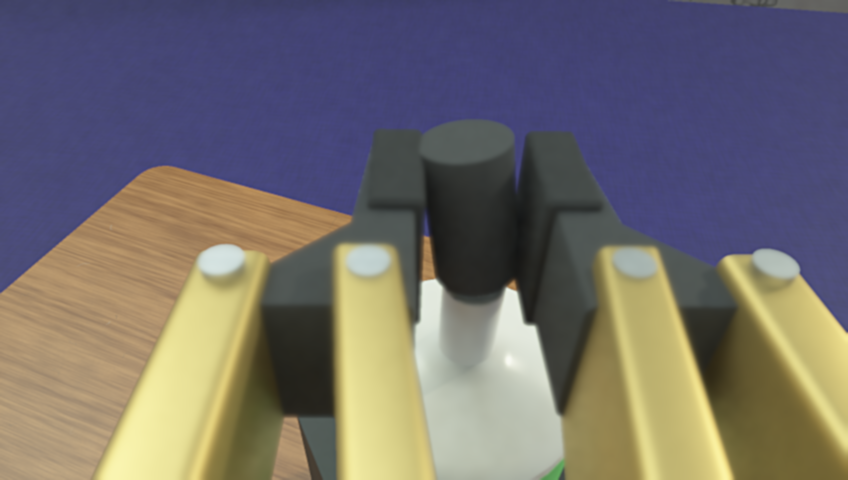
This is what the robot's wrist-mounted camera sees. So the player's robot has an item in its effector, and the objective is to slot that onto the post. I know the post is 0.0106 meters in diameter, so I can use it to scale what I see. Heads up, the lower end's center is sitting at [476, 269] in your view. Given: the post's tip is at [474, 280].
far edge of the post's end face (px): [477, 258]
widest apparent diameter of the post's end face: 64 px
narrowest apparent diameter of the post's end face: 47 px
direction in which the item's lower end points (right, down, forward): [0.12, 0.81, 0.58]
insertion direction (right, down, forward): [-0.03, 0.72, 0.70]
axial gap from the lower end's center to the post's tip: 2.6 mm
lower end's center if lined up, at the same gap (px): [476, 269]
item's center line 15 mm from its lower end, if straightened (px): [485, 199]
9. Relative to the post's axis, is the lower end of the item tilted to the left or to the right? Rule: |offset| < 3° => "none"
right
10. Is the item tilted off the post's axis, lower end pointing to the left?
no
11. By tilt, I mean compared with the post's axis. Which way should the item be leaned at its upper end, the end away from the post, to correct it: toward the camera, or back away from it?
Toward the camera
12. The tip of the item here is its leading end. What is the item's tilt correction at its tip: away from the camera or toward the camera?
The tip needs 7° away from the camera.
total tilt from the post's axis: 12°
